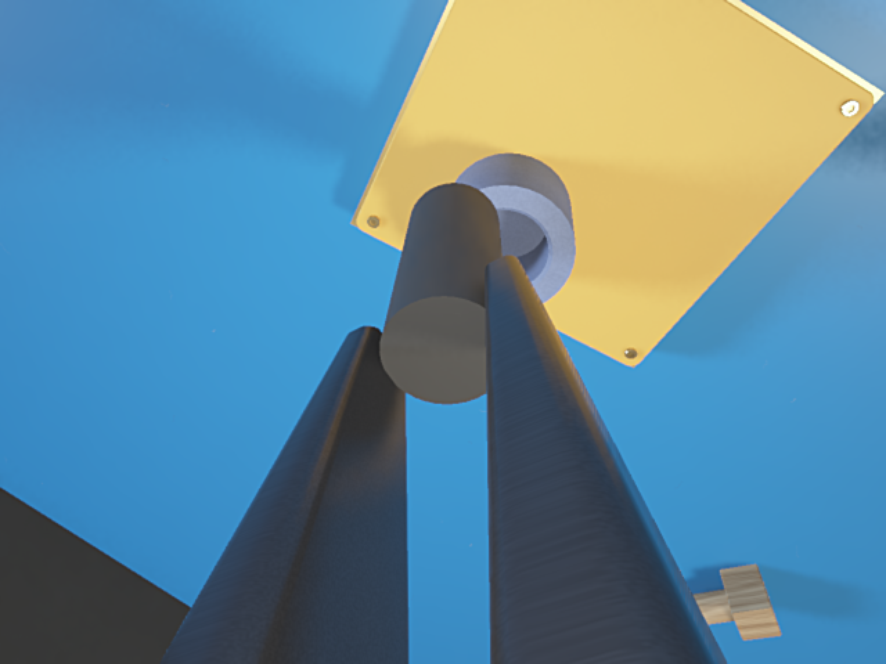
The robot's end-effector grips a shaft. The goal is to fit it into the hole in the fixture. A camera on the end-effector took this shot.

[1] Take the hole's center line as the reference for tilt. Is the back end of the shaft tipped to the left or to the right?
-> right
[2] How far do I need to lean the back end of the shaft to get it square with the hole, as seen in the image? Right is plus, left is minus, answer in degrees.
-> -5°
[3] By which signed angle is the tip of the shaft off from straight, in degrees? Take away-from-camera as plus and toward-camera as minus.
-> +2°
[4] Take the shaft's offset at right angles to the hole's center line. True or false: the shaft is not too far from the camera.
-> True
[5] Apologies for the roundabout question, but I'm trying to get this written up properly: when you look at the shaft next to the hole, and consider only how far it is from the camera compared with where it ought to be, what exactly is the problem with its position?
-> It's too close to the camera
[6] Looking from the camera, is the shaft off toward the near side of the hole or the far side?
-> Near side
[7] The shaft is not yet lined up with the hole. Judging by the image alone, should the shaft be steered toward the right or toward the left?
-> Toward the right
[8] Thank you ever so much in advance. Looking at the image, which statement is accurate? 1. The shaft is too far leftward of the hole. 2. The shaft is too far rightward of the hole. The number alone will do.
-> 1
